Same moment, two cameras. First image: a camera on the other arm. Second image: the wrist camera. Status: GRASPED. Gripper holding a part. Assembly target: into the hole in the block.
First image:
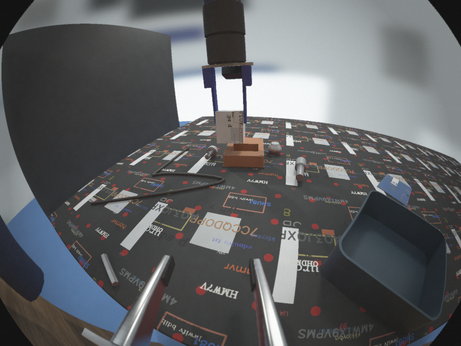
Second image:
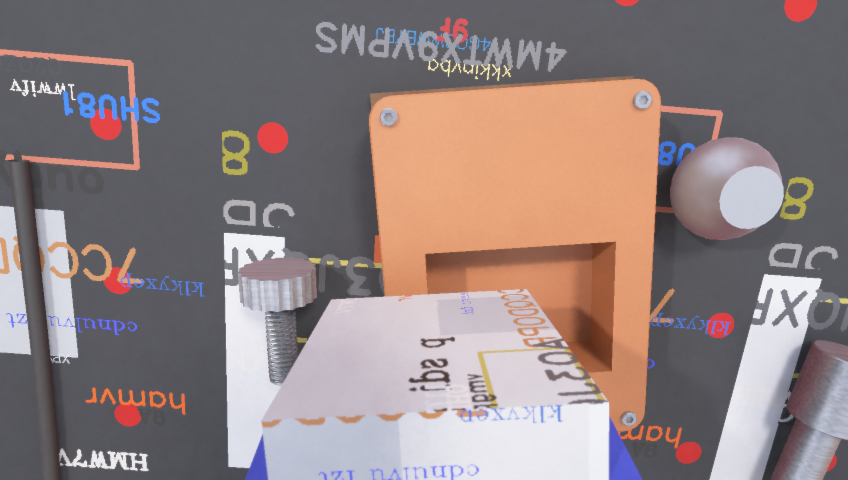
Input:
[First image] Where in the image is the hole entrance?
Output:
[245, 147]

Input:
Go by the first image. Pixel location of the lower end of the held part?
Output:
[231, 141]

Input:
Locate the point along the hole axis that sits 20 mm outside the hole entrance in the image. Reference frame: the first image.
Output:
[245, 138]

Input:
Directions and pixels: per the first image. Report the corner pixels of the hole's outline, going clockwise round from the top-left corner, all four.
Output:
[233, 143], [258, 144], [258, 151], [230, 150]

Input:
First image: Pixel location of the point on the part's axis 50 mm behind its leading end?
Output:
[230, 116]

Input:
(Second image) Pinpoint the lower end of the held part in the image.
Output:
[432, 362]

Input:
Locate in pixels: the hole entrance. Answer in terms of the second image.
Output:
[521, 314]

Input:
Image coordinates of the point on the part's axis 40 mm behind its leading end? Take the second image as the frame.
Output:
[436, 445]

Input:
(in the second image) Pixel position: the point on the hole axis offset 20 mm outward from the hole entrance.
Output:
[535, 345]

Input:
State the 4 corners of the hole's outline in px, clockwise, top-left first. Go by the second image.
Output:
[424, 253], [616, 241], [611, 371], [433, 382]

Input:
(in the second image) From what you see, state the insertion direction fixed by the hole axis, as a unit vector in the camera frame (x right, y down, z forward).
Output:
[-0.01, -0.26, 0.96]

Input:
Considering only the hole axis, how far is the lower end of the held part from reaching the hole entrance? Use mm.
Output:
15.4 mm

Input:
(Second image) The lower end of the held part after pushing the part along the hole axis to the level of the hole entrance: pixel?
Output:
[431, 337]

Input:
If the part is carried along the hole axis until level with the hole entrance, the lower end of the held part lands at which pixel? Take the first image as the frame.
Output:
[232, 148]

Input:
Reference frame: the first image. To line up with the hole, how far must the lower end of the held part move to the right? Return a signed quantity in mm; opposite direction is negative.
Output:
27.7

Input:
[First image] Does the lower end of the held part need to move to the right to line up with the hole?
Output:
yes

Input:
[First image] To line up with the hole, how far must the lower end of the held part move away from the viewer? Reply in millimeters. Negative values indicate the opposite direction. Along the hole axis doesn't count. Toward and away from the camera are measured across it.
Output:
2.1

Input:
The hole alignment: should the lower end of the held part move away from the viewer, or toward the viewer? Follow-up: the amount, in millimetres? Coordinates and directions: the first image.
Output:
away, 2.1 mm

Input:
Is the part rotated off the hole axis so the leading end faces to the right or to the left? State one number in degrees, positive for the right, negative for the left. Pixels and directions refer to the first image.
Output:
-1

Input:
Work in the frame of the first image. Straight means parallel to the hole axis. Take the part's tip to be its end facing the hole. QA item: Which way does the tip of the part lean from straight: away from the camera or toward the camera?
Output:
The tip leans 5° toward the camera.

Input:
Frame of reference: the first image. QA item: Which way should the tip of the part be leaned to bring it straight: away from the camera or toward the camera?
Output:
The tip should be leaned 5° away from the camera.

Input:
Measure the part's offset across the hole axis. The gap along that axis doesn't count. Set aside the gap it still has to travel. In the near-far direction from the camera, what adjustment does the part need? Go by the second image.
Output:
Move it nearer the camera.

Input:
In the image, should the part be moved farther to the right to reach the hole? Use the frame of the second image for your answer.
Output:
Yes
